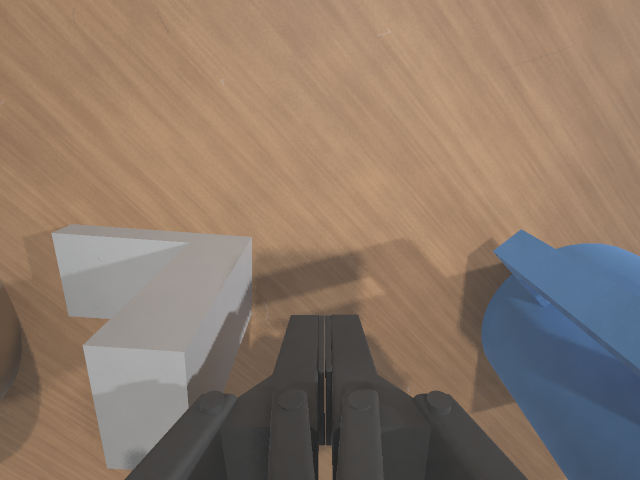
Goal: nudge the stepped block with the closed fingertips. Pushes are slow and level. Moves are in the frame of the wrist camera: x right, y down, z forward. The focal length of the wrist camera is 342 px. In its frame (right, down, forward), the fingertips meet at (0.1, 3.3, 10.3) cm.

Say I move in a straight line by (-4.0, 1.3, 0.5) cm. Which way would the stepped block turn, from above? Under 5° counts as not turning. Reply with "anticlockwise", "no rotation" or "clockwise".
clockwise

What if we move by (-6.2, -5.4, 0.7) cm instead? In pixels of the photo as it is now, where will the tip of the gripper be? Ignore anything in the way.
(130, 172)

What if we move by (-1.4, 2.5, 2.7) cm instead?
(287, 391)

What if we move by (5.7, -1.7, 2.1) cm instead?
(481, 282)

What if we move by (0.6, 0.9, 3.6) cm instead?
(339, 343)
